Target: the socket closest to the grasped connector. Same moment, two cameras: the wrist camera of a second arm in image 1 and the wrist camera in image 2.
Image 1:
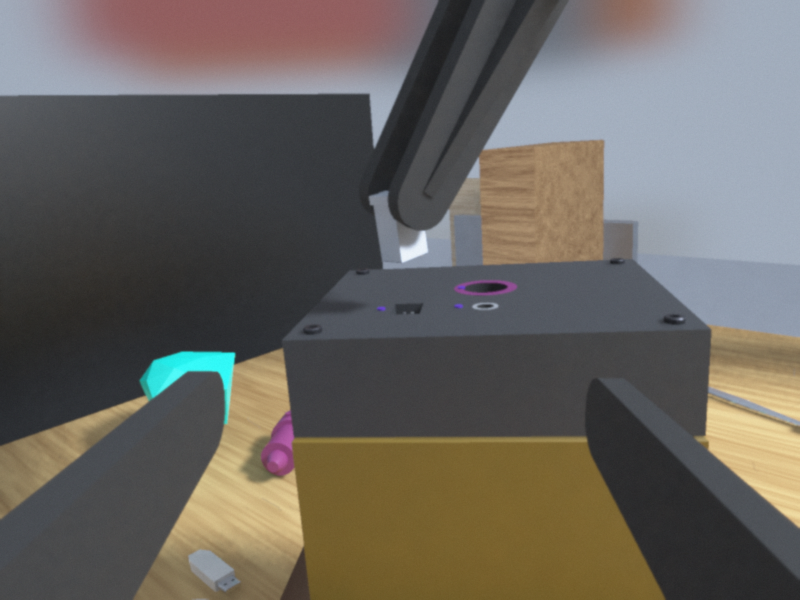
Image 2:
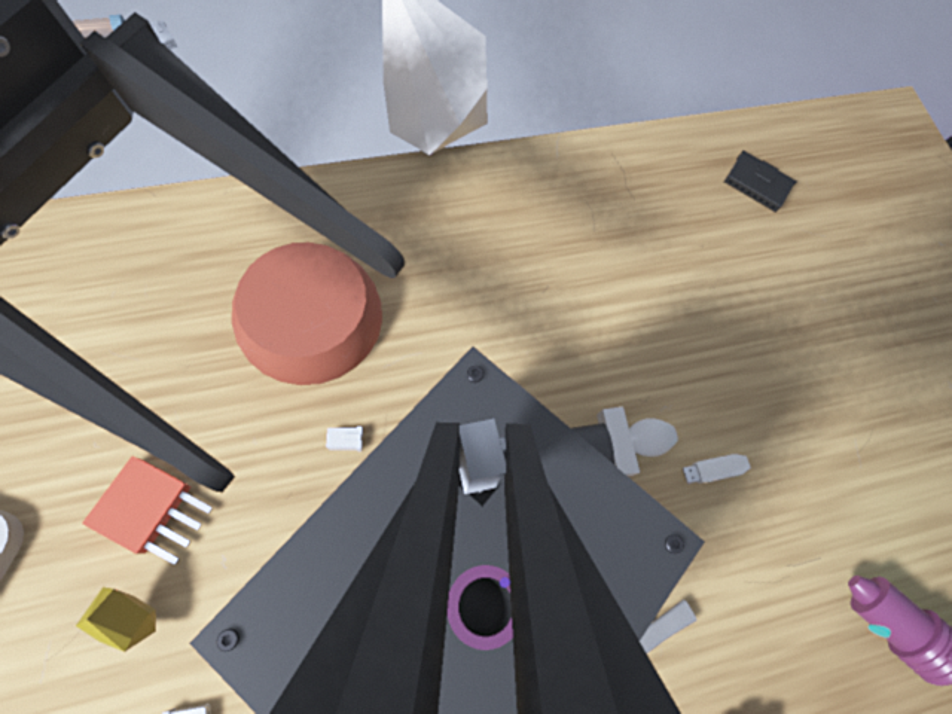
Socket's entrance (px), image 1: (407, 308)
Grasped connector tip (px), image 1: (405, 257)
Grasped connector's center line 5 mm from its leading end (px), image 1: (402, 237)
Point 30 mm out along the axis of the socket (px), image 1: (398, 185)
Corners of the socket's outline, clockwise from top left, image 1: (395, 304), (423, 303), (419, 313), (389, 314)
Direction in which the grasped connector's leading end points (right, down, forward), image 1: [0.14, 0.94, 0.30]
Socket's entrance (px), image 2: (476, 480)
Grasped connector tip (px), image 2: (475, 469)
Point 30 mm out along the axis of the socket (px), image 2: (492, 458)
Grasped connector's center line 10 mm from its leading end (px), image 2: (479, 457)
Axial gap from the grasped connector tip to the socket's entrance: 13.0 mm
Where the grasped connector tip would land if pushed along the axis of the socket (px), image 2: (470, 478)
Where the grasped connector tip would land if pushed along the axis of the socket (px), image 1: (408, 310)

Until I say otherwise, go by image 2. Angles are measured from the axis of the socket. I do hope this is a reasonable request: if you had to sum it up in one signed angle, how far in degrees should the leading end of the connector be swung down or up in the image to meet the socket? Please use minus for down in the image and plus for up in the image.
+5.3°

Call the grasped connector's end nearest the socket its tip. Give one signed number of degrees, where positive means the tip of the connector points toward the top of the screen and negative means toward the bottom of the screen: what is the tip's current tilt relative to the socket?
-5.3

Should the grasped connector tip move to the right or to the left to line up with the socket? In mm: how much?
1.5 mm right

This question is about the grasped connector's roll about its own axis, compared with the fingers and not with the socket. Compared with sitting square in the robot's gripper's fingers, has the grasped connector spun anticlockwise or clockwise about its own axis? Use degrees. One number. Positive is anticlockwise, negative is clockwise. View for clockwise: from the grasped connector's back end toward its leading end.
14.6

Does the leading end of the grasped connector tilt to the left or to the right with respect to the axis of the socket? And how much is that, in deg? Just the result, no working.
0.3° right

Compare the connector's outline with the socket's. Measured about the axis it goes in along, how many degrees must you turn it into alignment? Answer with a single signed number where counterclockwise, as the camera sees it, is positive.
+36.3 degrees

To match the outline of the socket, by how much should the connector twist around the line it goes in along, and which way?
Anticlockwise, 36.3°.

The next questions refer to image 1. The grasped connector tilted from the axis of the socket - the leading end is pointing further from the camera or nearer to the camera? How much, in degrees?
3.1° further

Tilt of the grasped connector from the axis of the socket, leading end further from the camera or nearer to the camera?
Further

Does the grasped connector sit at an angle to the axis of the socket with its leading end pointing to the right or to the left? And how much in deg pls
4.3° right

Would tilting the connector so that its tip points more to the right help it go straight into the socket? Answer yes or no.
no
